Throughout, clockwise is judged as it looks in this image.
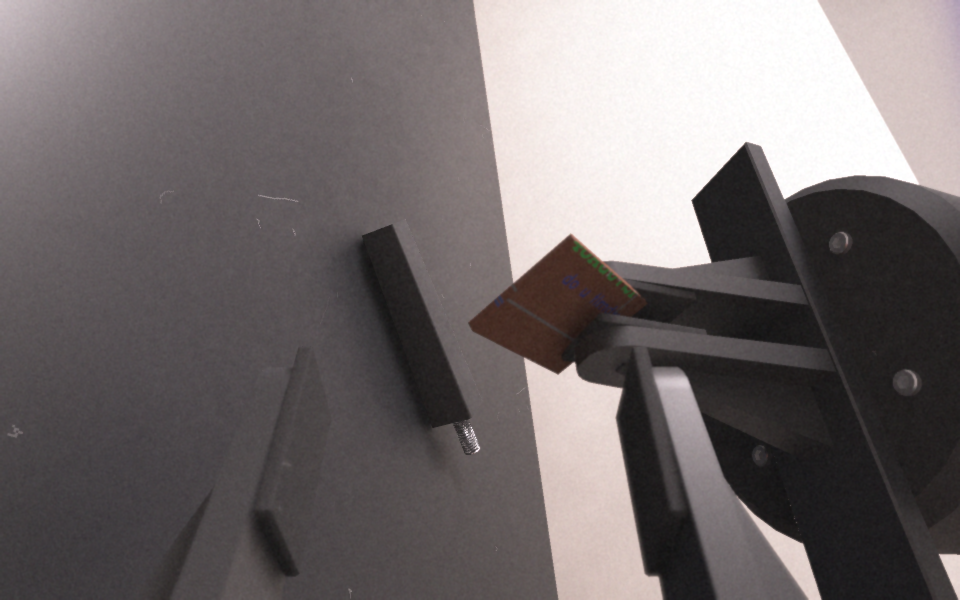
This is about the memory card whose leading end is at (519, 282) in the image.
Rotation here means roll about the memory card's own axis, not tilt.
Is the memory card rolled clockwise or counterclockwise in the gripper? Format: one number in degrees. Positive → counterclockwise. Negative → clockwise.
20
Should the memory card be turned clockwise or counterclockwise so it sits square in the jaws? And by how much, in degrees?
20 deg clockwise
